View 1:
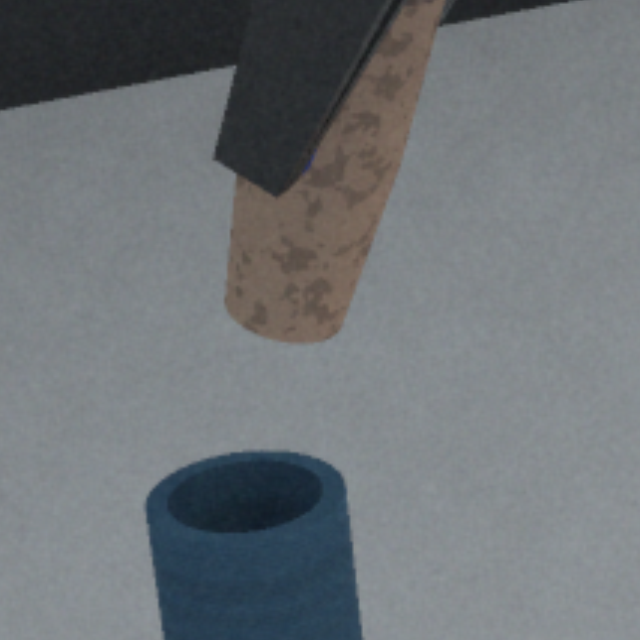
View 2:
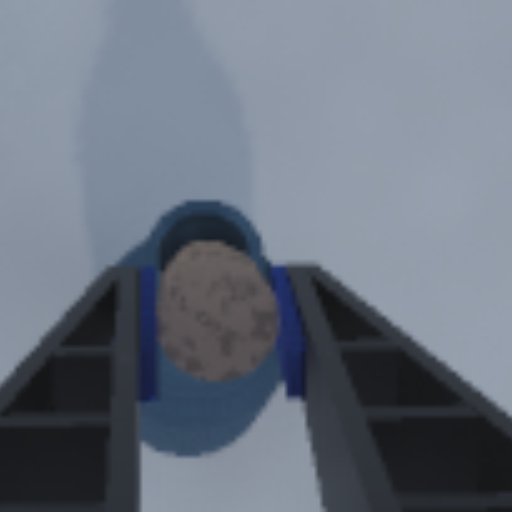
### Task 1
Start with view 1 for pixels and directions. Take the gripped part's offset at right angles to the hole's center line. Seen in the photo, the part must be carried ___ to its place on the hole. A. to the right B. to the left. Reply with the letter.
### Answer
B
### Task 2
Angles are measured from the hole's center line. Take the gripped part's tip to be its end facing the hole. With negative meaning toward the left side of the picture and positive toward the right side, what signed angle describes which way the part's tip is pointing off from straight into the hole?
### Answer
-16.3°
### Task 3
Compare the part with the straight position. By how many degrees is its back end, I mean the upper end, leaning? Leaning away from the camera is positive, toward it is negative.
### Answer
-8.2°
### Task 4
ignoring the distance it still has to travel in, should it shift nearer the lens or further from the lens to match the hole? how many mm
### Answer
further from the lens, 2.5 mm
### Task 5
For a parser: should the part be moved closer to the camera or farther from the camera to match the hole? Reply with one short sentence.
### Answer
It should be moved farther from the camera.
